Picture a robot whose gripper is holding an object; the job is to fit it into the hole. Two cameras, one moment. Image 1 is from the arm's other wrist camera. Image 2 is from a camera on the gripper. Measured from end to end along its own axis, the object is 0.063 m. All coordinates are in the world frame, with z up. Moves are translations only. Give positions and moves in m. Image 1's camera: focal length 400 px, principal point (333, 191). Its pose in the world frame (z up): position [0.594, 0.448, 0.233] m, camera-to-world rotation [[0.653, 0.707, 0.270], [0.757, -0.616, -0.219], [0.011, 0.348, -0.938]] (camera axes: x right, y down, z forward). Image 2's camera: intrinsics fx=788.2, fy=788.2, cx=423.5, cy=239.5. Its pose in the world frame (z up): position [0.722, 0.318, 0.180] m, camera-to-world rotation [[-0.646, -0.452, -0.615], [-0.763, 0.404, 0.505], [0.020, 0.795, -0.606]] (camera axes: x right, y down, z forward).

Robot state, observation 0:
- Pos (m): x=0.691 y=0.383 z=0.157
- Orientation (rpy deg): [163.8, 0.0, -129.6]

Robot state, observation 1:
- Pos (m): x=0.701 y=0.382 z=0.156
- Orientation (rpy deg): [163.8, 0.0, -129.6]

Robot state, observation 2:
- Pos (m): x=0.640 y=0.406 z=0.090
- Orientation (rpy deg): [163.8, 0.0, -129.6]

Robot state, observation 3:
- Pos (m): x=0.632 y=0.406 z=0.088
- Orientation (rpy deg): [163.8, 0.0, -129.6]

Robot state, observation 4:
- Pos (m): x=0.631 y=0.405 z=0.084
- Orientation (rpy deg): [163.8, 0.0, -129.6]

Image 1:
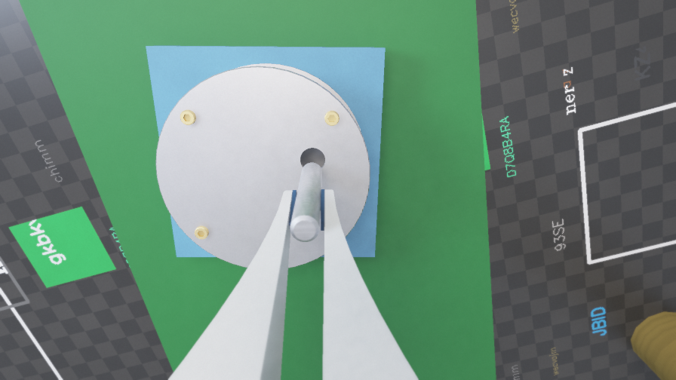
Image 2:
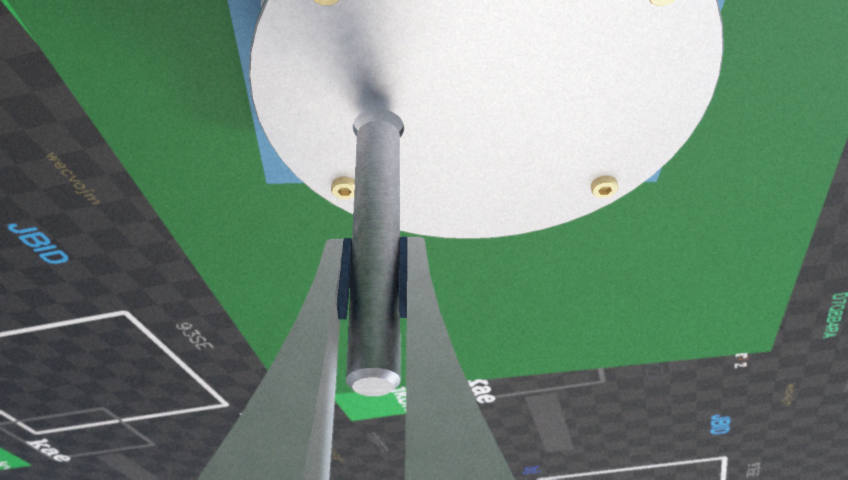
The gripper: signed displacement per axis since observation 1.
x=-0.070 y=0.023 z=-0.072
